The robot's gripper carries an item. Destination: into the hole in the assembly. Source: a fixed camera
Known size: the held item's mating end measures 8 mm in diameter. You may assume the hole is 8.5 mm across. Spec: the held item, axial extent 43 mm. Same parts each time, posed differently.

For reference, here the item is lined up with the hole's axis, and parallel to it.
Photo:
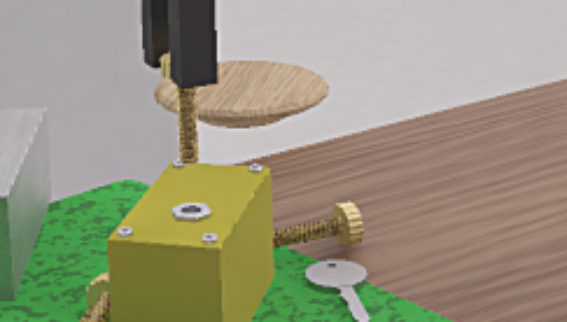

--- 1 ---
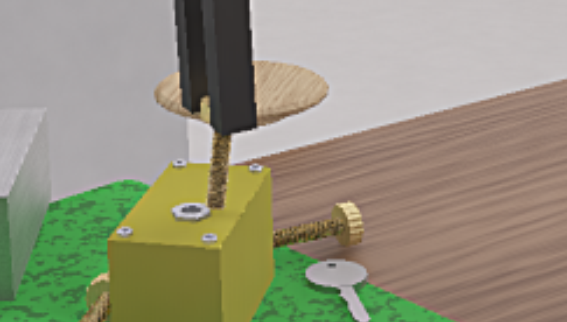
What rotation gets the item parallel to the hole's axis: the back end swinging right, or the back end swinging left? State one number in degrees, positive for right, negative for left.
-8
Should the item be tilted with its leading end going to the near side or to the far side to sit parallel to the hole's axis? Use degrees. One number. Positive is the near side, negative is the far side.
-3
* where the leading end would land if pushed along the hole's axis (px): [215, 208]
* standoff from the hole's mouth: 0.7 mm

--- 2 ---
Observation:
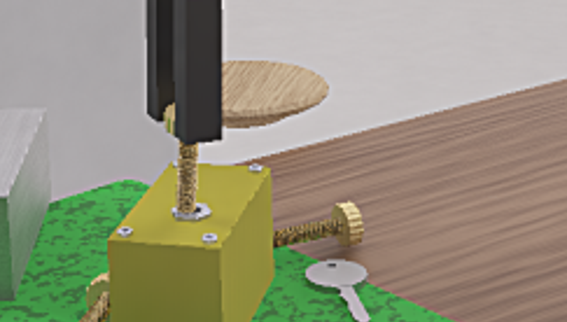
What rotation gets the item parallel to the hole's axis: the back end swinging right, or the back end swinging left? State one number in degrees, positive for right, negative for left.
-4
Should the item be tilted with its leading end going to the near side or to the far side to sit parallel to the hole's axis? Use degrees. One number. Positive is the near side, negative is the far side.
+9
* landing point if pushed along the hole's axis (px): [185, 210]
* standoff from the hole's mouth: 0.8 mm

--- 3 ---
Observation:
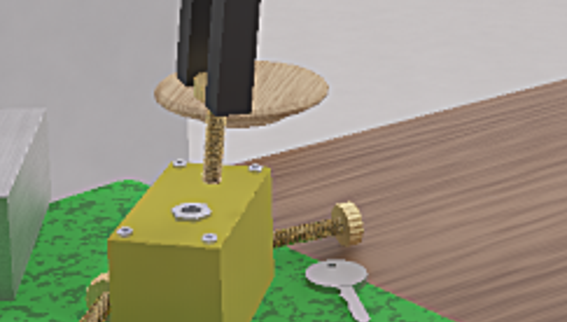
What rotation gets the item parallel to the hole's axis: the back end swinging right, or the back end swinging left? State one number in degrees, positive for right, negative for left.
-6
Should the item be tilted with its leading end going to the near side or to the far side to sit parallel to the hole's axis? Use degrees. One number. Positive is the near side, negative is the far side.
+5
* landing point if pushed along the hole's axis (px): [212, 206]
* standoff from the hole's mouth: 10.7 mm

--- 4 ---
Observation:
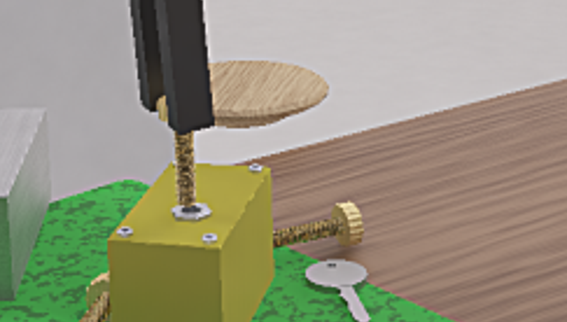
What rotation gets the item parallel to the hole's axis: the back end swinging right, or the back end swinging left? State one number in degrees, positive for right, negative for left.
0
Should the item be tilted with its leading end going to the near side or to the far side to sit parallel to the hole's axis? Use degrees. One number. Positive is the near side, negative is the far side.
0
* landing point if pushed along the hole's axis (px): [186, 209]
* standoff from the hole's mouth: 2.5 mm

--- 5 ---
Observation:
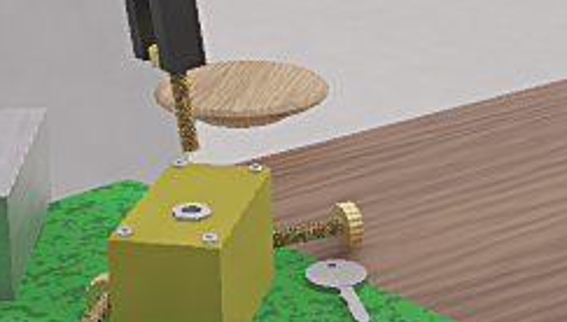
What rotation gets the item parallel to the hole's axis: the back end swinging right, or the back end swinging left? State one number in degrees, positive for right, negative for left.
+7
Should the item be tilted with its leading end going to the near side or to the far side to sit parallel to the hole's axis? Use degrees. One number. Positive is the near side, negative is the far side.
-3
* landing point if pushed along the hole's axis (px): [193, 210]
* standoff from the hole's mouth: 25.2 mm

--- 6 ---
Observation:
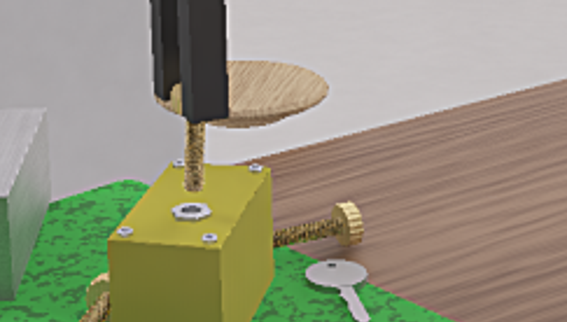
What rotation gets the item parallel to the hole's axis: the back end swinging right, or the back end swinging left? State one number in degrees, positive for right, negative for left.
-4
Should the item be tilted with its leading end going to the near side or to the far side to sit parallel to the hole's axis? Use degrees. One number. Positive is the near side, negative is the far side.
+9
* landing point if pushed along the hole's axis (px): [194, 209]
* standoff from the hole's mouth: 8.9 mm

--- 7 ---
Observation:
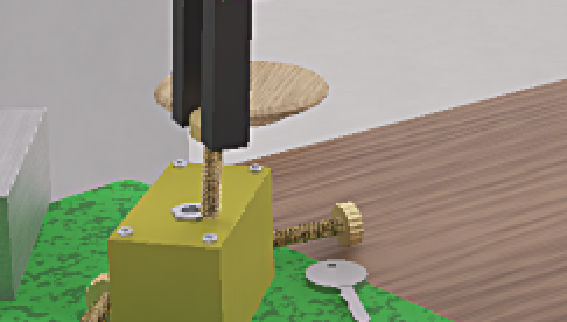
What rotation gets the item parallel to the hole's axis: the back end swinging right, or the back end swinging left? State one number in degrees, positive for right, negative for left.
-5
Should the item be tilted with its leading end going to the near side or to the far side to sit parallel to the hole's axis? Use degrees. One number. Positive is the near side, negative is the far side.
+10
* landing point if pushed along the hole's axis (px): [209, 216]
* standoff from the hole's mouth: 0.8 mm
